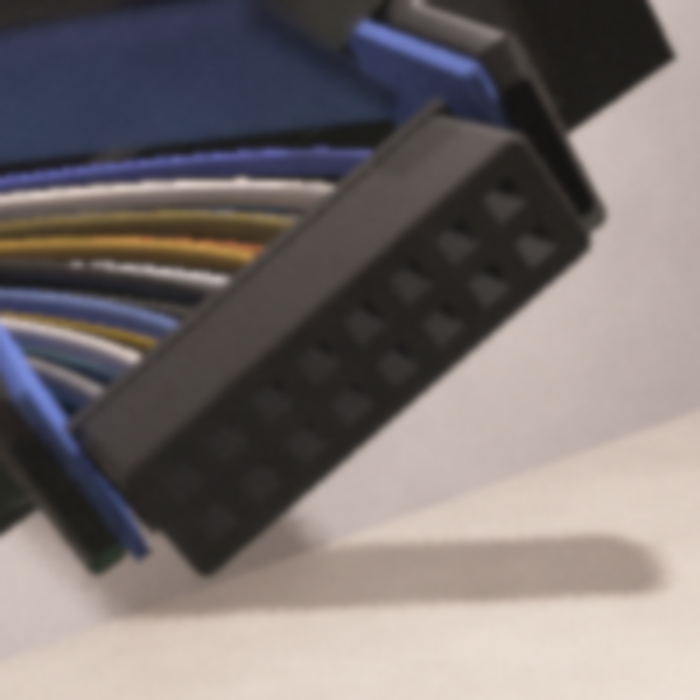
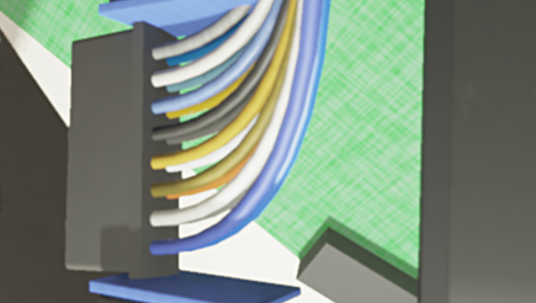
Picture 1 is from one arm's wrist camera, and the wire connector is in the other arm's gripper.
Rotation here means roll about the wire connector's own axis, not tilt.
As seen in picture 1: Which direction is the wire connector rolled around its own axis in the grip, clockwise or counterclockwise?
counterclockwise
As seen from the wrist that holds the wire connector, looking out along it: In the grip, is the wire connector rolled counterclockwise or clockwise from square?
clockwise
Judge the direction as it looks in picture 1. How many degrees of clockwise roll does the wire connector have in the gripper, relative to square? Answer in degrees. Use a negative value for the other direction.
-5
